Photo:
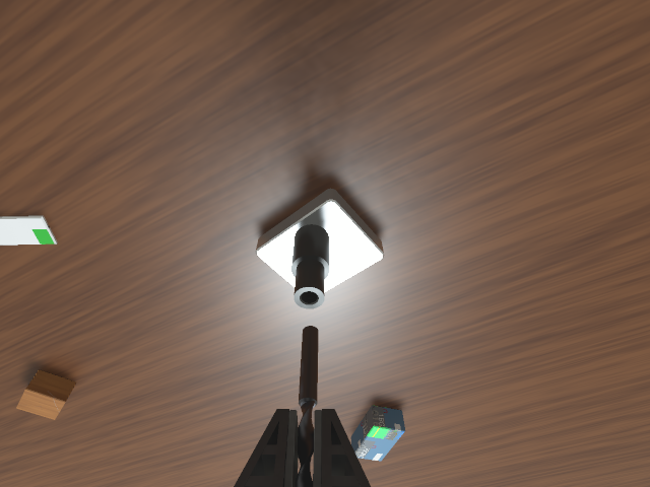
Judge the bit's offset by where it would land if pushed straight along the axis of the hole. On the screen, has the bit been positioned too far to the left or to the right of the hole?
It has been positioned too far to the right.
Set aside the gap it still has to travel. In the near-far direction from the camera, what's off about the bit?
It's too near the camera.
